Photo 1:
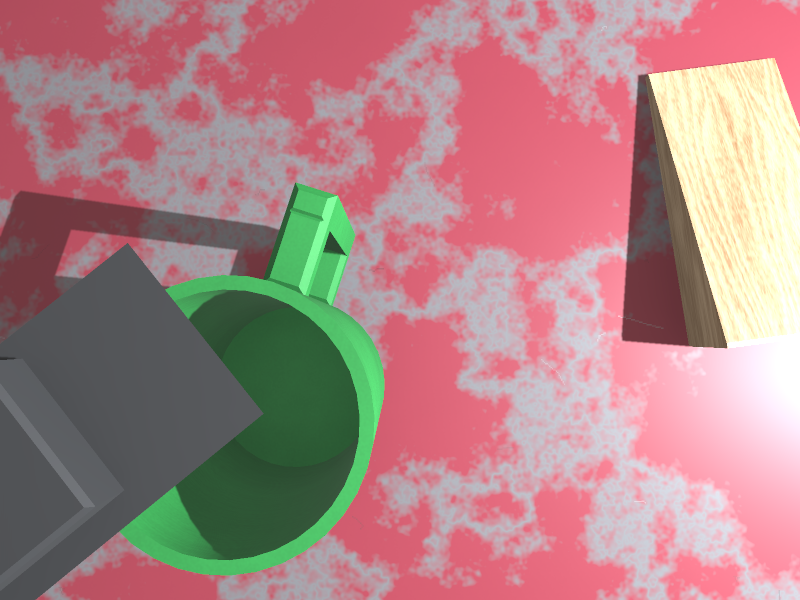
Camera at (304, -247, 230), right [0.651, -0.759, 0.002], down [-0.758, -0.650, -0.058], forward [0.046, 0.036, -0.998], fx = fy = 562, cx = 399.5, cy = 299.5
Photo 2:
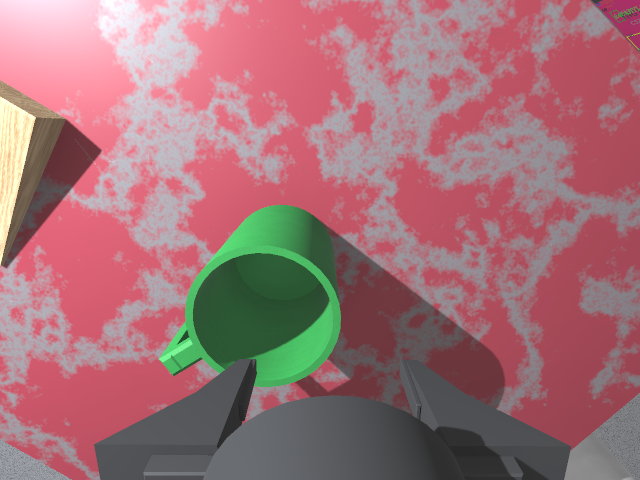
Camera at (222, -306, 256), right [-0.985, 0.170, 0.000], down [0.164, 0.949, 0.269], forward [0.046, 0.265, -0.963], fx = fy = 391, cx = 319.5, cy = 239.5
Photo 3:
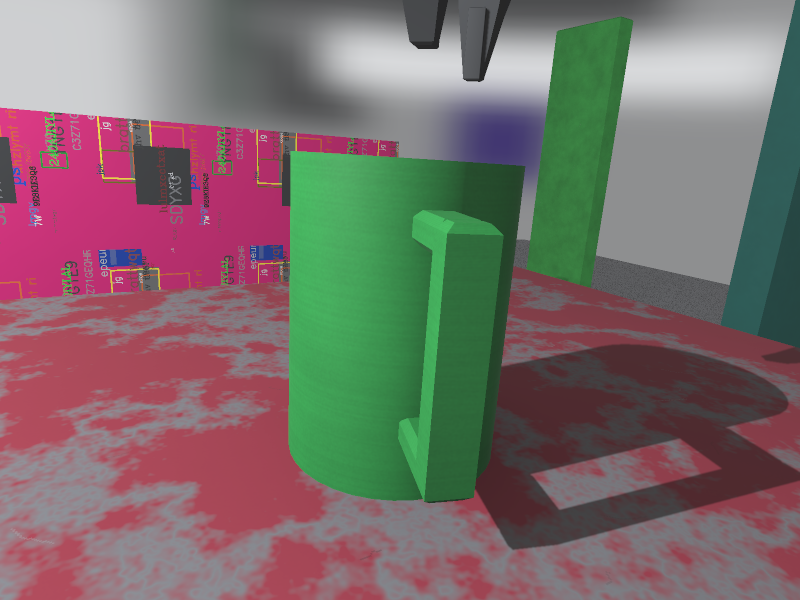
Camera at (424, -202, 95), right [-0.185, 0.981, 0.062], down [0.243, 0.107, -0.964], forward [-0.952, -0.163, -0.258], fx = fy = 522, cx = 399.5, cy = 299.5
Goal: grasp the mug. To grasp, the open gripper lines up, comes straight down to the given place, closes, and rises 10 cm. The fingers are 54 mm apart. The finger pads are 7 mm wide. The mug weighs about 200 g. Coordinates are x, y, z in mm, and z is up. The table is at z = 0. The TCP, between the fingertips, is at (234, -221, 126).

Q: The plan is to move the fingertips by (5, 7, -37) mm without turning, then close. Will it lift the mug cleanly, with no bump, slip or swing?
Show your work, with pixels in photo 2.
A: Open fingertips: (262, 334) and (375, 334)
Their height above the table: 89 mm
Way in: clear.
The fingers overlap it by 6 mm from their tips.
Width at the pads: 6 mm
Once gripped, the pads press on it head-on.
Weight: about 200 g
Center of mass: (266, 282), 37 mm horizontally from the middle of where it's gripped
The pads can hold that.
Answer: Yes

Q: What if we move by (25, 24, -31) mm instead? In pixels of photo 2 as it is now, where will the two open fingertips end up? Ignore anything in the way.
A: (225, 379) and (339, 380)

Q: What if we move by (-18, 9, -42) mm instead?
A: (310, 325) and (421, 326)
